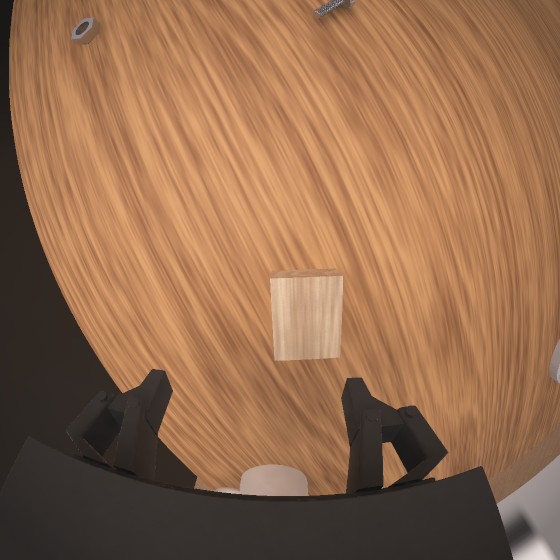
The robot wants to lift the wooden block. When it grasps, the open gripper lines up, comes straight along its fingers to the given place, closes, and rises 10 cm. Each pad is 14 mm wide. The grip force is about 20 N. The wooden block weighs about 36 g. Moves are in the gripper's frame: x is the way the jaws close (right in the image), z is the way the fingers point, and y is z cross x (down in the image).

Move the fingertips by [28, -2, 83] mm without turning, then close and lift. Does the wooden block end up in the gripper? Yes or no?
Yes

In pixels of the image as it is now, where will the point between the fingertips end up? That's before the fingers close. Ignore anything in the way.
[309, 284]

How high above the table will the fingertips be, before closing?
14 mm
